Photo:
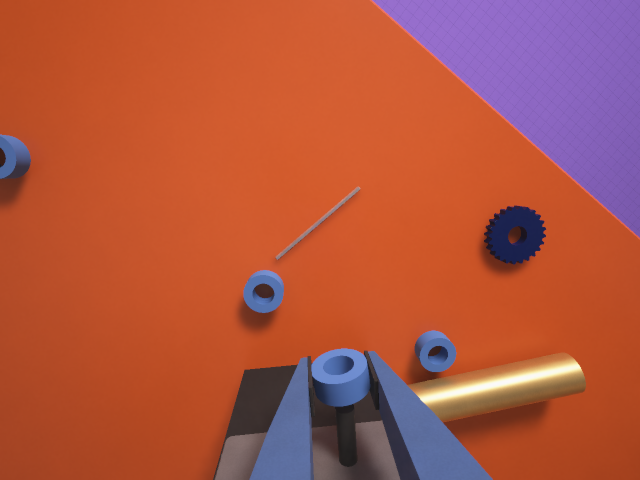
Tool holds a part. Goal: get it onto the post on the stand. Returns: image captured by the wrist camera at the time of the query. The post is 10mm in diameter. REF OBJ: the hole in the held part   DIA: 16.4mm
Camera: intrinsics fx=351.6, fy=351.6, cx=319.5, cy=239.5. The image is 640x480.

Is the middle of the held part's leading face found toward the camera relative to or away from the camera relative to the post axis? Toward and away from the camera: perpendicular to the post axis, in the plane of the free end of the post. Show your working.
Leading end at [342, 386], post at [344, 407]
Gap along the axis ≈ 8.7 mm
Pushed straight on, it lands at [343, 401]
Its miss has a component of 6.0 px away from the camera
Scale that way ≈ 1.24 px/mm
Offset = 6.0 / 1.24 = 4.8 mm
Answer: Away
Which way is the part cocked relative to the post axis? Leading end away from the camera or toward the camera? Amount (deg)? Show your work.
If it were straight, the part would be seen about 56° from end-on
It's seen about 53° from end-on
Its tail end leans 56 - 53 = 3° toward the camera, so its leading end points away from the camera
Answer: 3° away
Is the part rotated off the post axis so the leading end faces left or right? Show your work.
Leading end at [342, 386]
10 mm back along its center line: [339, 370]
If it were straight, that would be at [341, 369]
The difference has a component of 2.0 px left
At about 1.91 px/mm, that's 2.0 / 1.91 = 1.0 mm
Its tail end leans asin(1.0 / 10) = 6° that way, so its leading end points right
Answer: Right
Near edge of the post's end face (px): [345, 413]
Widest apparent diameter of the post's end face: 19 px
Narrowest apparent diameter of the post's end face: 13 px
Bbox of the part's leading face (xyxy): [315, 369, 370, 406]
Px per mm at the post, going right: 1.9
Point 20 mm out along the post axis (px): [342, 372]
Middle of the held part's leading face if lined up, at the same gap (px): [343, 392]
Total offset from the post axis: 4.9 mm
